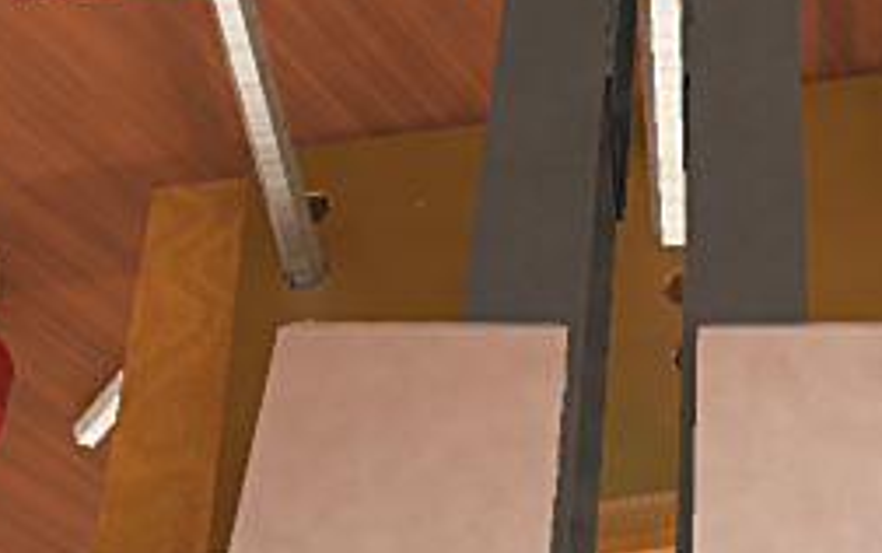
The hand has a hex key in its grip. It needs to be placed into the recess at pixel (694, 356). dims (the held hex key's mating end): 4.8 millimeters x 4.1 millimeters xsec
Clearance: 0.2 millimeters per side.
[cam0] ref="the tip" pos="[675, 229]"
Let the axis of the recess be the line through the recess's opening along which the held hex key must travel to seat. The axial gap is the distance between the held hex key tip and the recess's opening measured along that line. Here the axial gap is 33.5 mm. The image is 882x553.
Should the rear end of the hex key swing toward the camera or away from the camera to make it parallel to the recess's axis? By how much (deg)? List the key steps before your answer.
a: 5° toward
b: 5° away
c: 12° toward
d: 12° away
If it were straight, the hex key would be seen about 39° from end-on
It's seen about 34° from end-on
Its rear end leans 39 - 34 = 5° toward the camera, so its tip points away from the camera
Final answer: b

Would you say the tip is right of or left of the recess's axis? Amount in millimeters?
Left, 1.1 mm

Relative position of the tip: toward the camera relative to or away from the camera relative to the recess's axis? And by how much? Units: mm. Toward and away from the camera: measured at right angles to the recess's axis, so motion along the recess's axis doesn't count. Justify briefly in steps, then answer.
Tip at [675, 229], recess at [694, 356]
Gap along the axis ≈ 33.5 mm
Pushed straight in, it lands at [689, 418]
Its miss has a component of 61.3 px toward the camera
Scale that way ≈ 7.43 px/mm
Offset = 61.3 / 7.43 = 8.3 mm
Final answer: Toward, 8.3 mm

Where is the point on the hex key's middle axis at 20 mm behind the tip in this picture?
[670, 109]
